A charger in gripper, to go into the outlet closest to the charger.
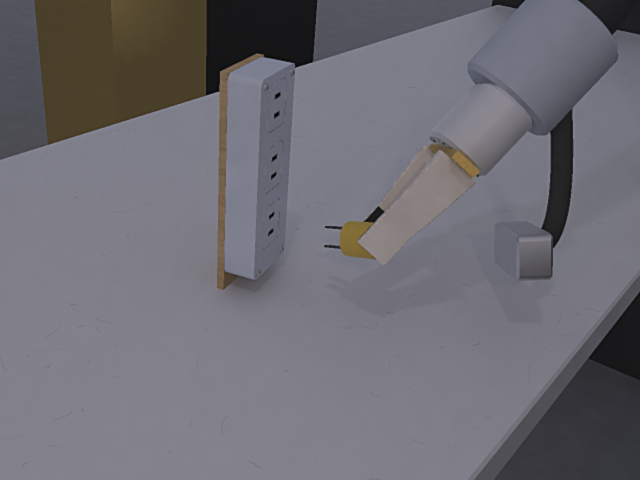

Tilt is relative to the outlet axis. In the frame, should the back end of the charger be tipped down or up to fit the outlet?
down
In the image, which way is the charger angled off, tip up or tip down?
Tip down
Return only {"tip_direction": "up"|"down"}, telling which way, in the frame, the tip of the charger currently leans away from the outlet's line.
{"tip_direction": "down"}
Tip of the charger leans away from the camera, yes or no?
Yes
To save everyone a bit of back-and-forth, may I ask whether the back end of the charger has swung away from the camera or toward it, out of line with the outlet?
Toward
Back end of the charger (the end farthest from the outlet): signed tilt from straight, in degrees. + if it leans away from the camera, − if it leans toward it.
-23°
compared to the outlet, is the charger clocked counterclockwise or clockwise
clockwise
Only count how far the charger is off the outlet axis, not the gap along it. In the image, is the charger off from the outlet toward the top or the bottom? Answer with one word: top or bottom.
top
